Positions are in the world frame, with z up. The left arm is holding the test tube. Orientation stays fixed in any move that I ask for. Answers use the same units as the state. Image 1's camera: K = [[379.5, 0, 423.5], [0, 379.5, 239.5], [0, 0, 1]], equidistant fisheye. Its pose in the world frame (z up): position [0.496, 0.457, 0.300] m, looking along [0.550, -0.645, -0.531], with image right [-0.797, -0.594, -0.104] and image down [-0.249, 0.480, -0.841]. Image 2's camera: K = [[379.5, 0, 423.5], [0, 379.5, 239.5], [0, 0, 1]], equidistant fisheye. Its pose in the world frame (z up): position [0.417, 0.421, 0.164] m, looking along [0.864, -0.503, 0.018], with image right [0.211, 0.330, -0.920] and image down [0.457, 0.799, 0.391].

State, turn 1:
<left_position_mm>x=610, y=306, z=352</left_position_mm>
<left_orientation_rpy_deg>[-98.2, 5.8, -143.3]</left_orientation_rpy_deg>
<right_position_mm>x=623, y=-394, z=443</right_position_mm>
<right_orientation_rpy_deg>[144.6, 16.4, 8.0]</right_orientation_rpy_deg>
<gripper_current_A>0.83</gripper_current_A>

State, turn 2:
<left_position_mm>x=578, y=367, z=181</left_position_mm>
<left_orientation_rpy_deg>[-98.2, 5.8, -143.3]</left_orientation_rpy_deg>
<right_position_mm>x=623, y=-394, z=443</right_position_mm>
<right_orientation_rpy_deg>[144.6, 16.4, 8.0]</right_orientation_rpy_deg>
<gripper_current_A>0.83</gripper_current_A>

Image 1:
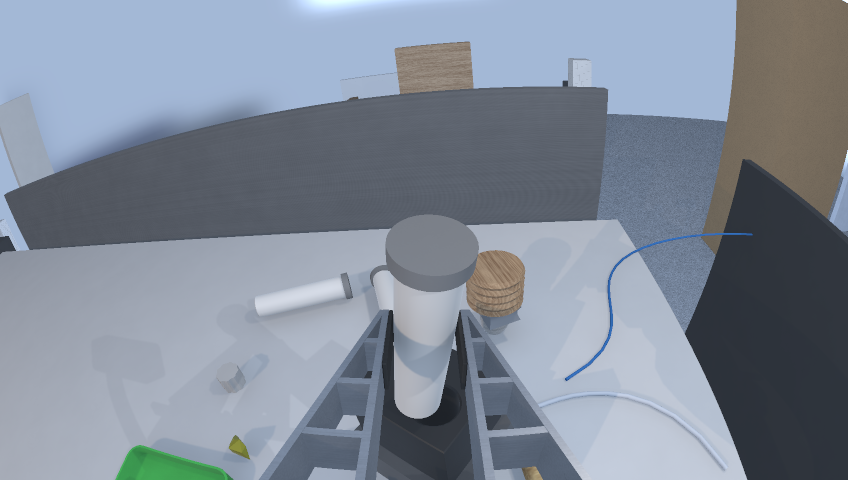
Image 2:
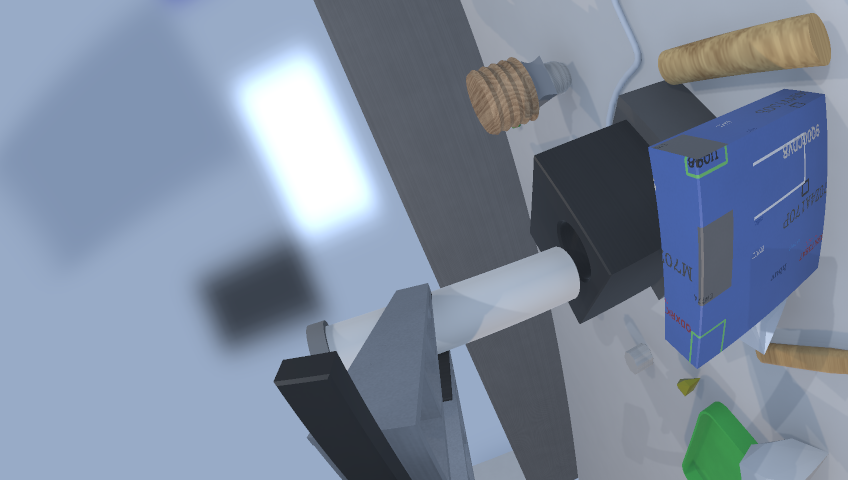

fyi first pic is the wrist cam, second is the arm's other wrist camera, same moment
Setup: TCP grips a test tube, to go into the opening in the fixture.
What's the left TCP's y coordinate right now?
367 mm
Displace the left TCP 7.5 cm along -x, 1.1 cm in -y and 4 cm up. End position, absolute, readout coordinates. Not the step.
x=503, y=356, z=221
